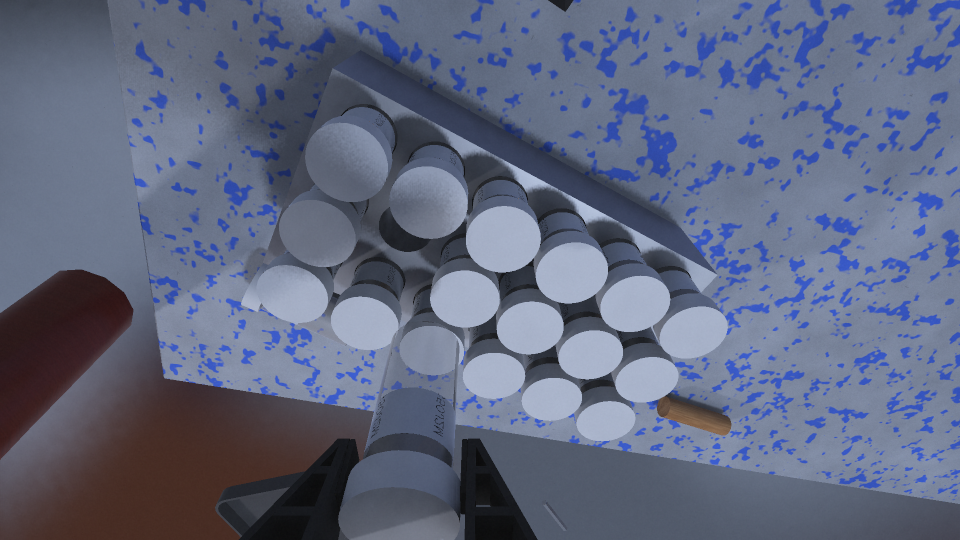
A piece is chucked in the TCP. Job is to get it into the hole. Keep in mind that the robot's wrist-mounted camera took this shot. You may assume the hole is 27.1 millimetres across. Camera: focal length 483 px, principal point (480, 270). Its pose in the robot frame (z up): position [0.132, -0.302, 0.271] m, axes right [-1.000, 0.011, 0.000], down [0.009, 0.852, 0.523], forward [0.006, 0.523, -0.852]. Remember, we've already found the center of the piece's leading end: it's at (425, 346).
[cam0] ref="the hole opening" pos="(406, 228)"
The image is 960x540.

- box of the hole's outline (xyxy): [378, 203, 433, 251]
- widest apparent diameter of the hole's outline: 55 px
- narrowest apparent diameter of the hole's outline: 48 px
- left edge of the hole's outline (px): (379, 222)
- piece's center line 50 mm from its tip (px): (408, 459)
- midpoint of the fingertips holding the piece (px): (410, 448)
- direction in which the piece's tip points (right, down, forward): [0.00, -0.52, 0.85]
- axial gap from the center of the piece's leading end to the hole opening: 74.6 mm
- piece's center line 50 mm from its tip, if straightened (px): (408, 459)
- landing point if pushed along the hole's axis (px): (439, 250)

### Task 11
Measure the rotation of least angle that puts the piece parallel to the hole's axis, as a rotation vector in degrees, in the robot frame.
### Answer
[0, 0, 0]

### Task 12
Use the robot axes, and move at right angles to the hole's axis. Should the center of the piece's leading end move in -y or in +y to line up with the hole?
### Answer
-y

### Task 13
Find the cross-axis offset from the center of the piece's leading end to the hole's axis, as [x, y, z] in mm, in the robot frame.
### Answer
[15.9, -12.7, 0.0]

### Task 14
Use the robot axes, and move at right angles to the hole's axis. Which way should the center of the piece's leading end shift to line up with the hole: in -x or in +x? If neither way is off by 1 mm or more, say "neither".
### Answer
+x

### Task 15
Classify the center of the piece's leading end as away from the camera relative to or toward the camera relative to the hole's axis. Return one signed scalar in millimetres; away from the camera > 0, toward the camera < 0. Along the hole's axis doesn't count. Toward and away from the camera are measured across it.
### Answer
+8.2

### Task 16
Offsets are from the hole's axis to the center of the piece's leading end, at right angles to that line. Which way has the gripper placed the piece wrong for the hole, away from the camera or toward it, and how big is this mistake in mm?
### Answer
Away from the camera, 8.2 mm.
